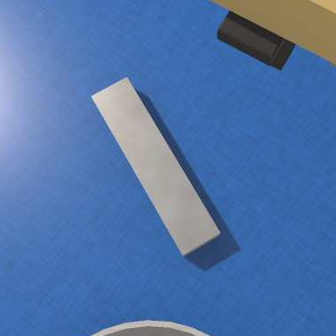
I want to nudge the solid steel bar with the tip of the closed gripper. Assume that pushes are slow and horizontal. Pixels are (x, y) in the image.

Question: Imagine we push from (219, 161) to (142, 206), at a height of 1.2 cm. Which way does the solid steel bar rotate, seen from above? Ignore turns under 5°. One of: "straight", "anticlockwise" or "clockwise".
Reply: clockwise
